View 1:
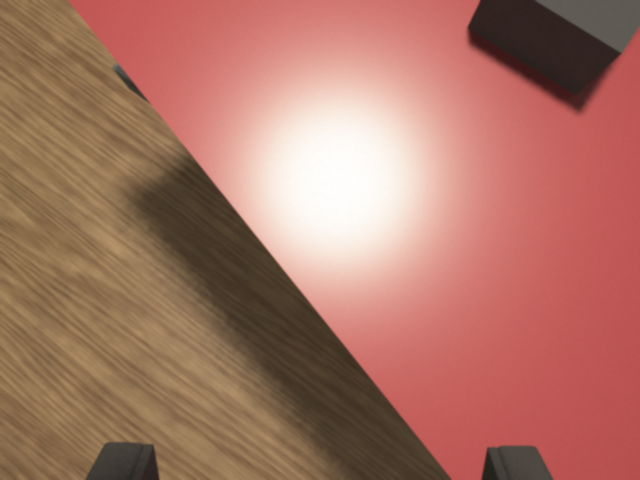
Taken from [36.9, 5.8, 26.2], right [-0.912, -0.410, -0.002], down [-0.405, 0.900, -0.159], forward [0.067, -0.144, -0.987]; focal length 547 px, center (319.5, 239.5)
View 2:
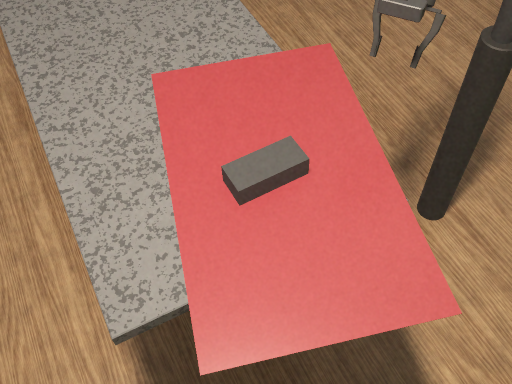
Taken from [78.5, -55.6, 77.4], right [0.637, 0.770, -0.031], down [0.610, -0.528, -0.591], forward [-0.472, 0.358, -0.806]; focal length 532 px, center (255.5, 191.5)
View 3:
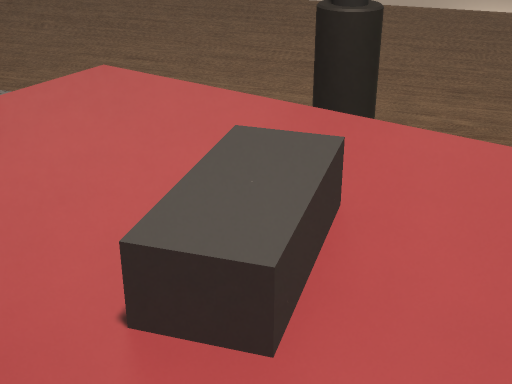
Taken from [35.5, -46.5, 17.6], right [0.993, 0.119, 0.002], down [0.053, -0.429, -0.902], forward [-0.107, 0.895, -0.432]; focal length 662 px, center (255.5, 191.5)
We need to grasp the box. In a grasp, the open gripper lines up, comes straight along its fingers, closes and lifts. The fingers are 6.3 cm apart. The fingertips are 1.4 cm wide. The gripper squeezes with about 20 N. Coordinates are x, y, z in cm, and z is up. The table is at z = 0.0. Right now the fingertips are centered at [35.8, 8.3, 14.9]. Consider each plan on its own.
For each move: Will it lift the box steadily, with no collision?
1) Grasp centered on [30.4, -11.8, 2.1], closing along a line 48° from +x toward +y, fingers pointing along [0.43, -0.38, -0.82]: No.
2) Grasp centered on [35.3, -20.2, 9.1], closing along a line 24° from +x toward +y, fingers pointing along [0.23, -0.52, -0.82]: No.
